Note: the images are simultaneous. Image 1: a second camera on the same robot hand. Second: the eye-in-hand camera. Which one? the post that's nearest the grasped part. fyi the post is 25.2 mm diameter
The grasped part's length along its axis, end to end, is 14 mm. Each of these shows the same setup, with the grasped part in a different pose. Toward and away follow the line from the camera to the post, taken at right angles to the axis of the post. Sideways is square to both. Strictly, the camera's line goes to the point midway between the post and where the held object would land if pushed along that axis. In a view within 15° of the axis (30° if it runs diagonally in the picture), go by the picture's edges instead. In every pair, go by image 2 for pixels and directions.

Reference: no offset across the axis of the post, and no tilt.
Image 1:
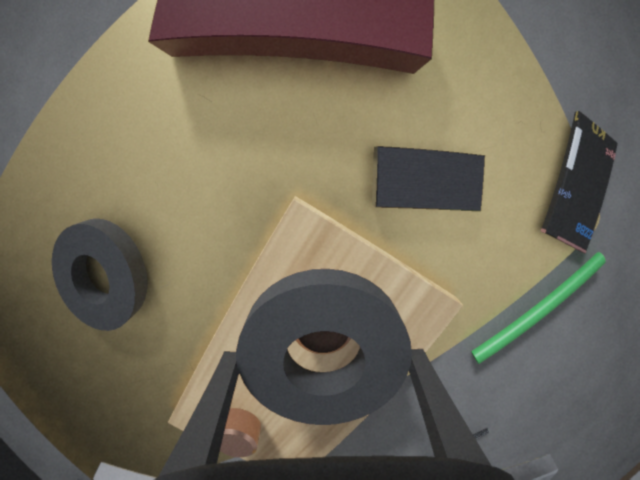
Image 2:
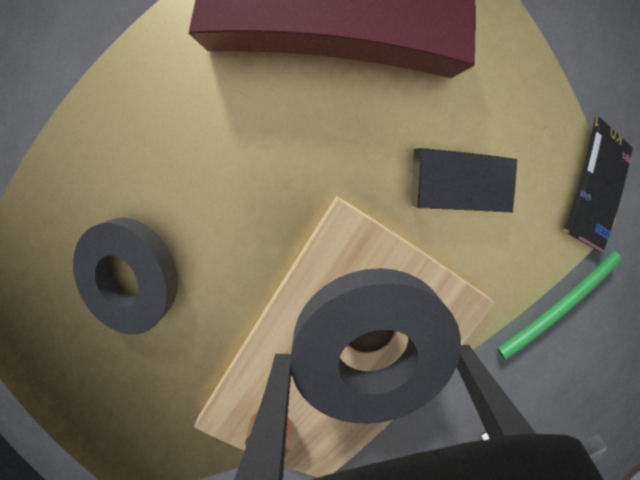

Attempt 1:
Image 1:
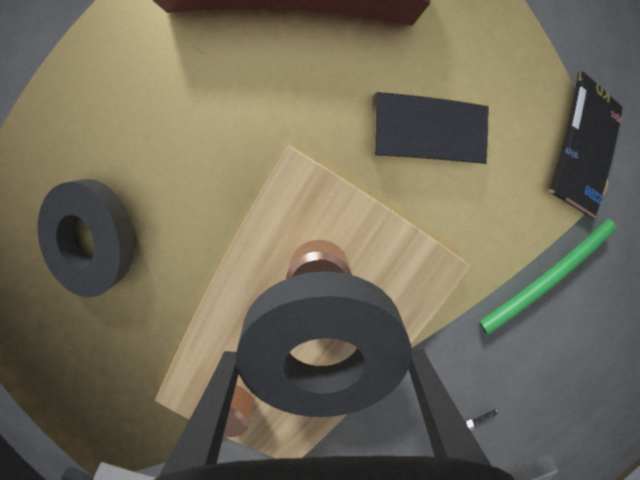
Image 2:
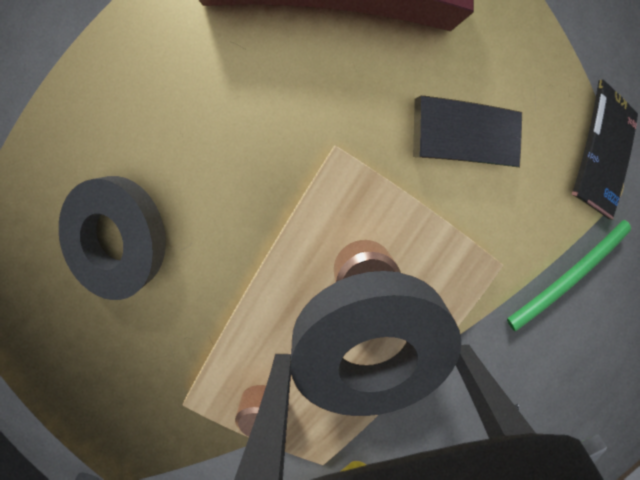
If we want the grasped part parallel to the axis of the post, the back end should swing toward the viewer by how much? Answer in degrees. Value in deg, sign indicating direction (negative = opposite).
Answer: +9

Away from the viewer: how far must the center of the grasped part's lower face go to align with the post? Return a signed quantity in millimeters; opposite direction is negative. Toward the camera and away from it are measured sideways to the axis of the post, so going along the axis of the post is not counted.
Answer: -19.3
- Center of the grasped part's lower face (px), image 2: (372, 339)

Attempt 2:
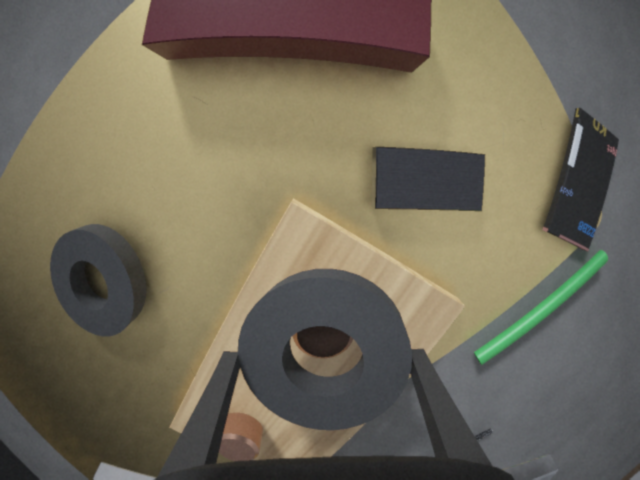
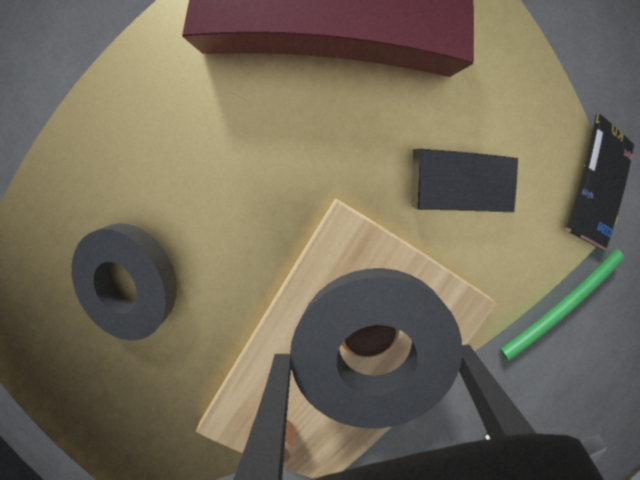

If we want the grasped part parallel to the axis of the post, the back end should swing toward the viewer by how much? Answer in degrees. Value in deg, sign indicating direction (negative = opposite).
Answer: -9

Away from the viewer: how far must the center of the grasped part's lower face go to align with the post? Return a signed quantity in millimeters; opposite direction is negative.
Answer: -0.7
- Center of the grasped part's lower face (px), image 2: (375, 344)

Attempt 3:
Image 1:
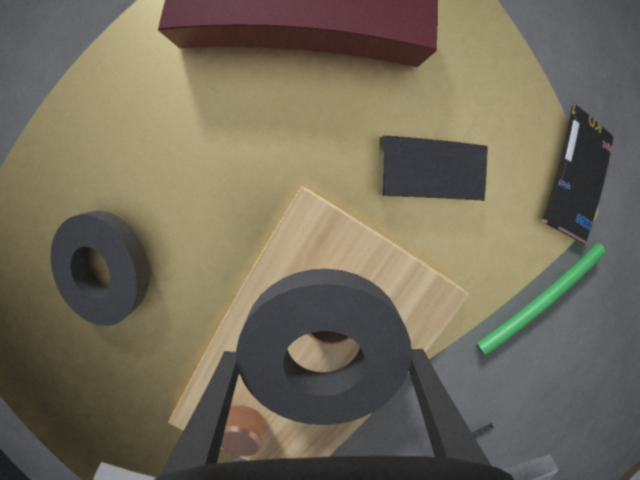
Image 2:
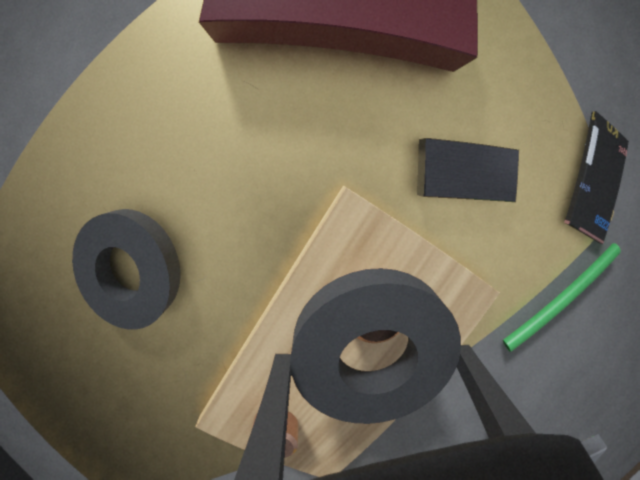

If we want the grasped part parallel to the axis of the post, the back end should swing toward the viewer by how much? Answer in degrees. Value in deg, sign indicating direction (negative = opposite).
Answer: +1

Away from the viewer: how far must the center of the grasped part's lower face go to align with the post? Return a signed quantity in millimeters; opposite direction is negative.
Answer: -3.7
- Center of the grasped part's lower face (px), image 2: (372, 342)

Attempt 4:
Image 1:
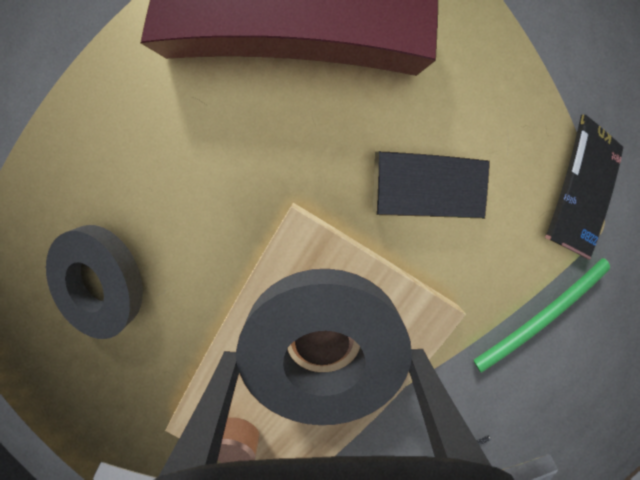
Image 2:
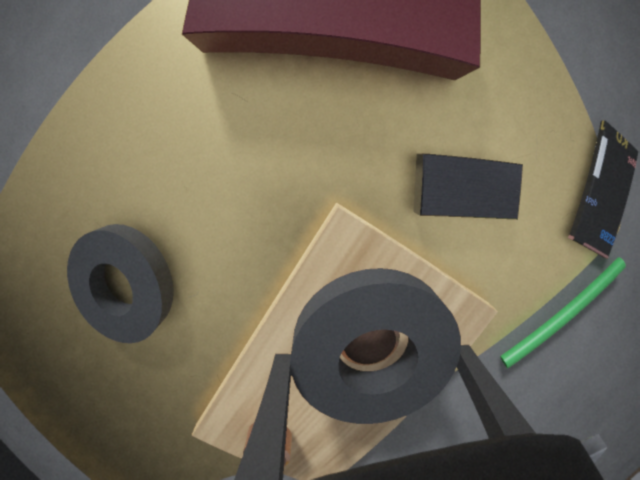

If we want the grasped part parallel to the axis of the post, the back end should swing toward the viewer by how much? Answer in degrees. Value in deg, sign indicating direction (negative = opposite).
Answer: 0

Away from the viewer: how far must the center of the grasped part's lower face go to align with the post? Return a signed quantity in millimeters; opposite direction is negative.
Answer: +2.0
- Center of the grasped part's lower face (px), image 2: (372, 342)

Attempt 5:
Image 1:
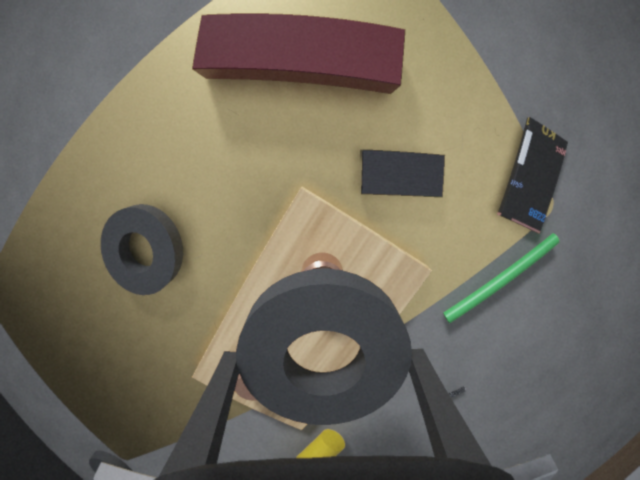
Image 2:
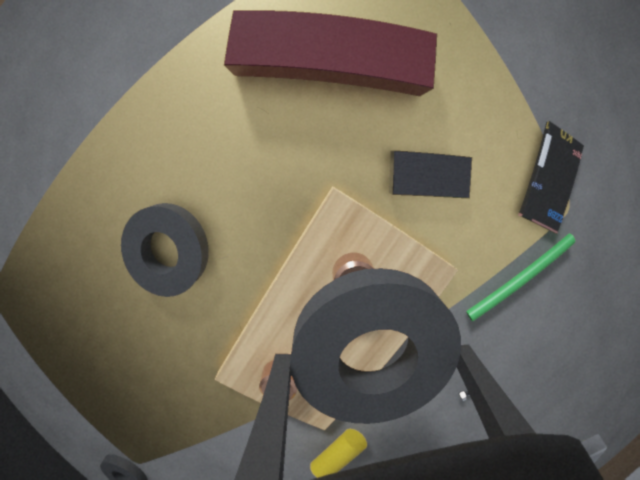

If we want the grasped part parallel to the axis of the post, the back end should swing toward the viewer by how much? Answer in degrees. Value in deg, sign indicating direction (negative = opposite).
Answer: 0

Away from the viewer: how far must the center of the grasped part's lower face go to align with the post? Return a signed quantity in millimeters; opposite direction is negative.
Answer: 0.0
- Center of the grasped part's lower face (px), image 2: (372, 342)
